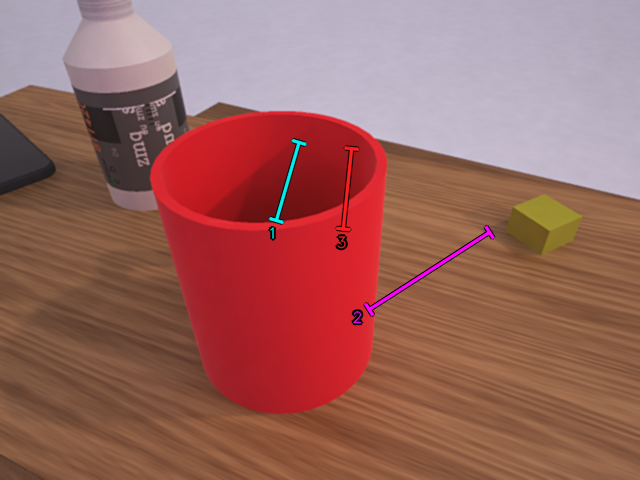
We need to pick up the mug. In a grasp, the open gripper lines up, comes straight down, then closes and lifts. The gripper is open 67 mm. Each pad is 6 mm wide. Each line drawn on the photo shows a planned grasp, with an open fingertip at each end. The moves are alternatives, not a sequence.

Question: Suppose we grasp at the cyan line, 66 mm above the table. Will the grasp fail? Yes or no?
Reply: No

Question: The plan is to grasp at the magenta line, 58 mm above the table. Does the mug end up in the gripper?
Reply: No

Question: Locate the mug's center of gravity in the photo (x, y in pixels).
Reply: (275, 265)
